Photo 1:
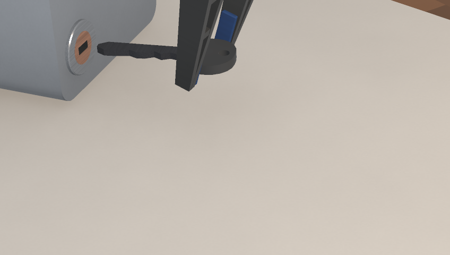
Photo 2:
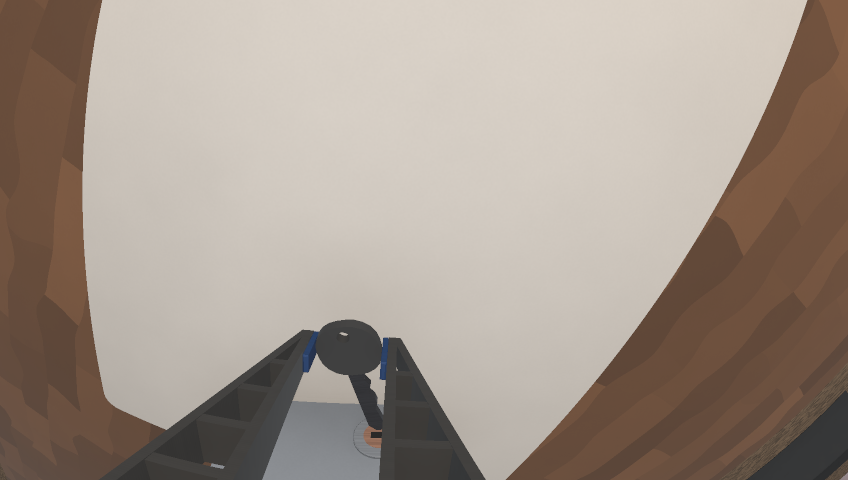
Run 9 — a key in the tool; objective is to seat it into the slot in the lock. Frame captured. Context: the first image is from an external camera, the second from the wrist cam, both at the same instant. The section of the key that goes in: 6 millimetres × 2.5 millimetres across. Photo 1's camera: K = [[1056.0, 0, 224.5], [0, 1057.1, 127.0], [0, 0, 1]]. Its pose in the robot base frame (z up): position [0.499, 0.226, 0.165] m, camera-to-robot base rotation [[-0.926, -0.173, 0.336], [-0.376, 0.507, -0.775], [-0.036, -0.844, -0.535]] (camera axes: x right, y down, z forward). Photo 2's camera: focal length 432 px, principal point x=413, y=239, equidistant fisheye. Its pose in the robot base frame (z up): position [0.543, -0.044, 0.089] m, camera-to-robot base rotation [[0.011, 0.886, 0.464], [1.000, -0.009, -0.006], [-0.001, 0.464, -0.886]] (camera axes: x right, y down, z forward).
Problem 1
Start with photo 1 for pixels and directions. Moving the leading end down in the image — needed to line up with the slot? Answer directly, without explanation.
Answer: Yes
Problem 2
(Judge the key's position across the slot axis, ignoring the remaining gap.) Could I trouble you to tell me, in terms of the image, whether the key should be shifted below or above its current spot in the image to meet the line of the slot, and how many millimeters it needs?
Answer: Below, 0.7 mm
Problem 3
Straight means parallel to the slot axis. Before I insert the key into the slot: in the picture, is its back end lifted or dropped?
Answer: Lifted
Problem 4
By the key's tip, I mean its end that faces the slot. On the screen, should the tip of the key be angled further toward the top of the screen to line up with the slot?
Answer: Yes
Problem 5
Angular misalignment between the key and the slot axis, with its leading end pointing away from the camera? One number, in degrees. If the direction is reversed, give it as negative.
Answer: -8
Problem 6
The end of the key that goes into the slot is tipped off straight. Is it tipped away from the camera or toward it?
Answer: toward
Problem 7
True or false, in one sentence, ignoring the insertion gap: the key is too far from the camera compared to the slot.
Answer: False, it is not too far from the camera.
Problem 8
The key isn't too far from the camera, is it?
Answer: No, it isn't.
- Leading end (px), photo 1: x=98, y=48
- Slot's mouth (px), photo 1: x=83, y=47
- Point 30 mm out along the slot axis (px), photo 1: x=160, y=60
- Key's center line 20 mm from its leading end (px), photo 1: x=153, y=52
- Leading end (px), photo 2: x=379, y=427
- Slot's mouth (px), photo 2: x=379, y=435
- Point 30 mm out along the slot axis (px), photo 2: x=373, y=380
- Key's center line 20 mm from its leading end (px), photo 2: x=365, y=391
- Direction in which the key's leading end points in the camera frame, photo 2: [0.18, 0.87, 0.46]
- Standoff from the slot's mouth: 6.3 mm
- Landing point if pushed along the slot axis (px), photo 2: x=380, y=437
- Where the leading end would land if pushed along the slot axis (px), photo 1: x=82, y=45
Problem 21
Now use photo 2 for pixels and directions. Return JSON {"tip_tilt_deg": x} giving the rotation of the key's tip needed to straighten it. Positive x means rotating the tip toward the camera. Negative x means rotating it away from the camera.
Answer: {"tip_tilt_deg": -2}
